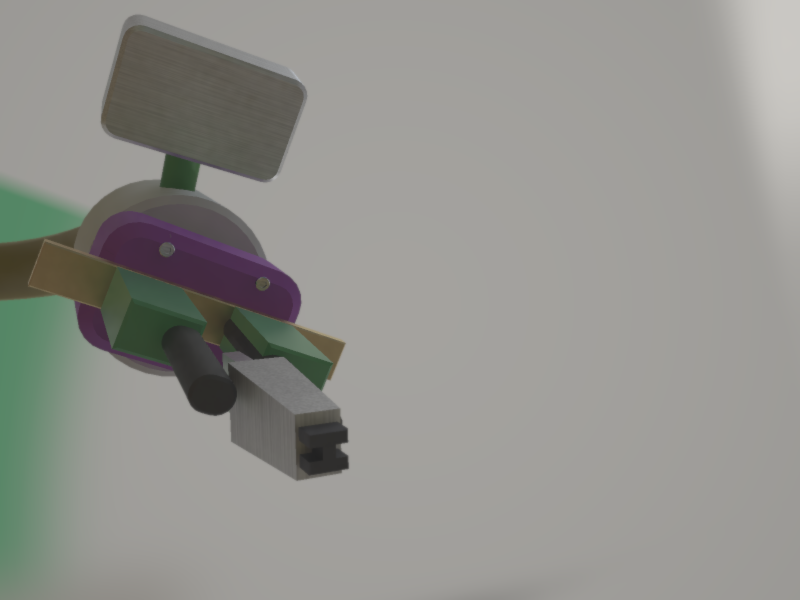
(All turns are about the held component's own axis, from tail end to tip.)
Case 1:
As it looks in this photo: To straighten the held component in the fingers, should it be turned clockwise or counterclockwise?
Clockwise

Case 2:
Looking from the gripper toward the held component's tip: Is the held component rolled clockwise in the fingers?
Yes

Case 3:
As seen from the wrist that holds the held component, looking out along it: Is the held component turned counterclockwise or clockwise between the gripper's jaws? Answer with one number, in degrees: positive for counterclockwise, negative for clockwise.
-22

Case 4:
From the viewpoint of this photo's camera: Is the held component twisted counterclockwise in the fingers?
Yes
